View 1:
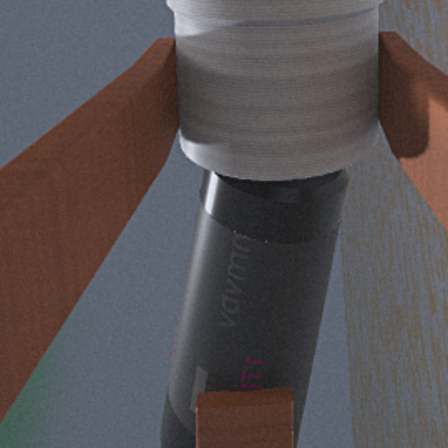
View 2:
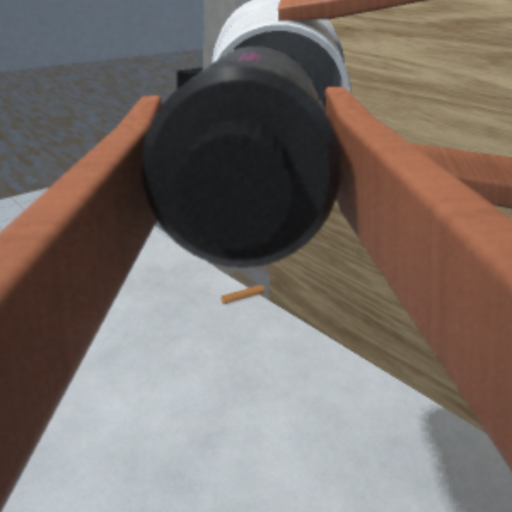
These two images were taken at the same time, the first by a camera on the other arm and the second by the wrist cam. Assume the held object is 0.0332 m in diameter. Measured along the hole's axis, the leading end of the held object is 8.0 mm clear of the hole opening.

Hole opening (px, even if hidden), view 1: (279, 132)
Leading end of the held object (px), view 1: (279, 154)
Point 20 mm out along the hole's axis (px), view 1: (281, 219)
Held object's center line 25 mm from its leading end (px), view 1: (261, 255)
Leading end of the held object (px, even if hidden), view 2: (257, 102)
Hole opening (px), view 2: (278, 93)
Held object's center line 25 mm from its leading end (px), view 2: (253, 118)
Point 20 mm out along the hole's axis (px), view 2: (279, 118)
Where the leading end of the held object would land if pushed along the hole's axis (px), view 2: (258, 93)
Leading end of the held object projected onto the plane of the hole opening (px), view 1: (278, 121)
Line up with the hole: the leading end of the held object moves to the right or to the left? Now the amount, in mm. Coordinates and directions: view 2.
6 mm right
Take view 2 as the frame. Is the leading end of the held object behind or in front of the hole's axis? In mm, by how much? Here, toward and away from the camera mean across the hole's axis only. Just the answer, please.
0 mm
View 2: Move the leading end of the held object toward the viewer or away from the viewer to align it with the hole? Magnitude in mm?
0 mm
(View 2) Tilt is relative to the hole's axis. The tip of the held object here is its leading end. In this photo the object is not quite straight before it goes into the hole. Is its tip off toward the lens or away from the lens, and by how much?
Away from the lens, 11°
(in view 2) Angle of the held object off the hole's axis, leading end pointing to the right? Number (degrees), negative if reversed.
1
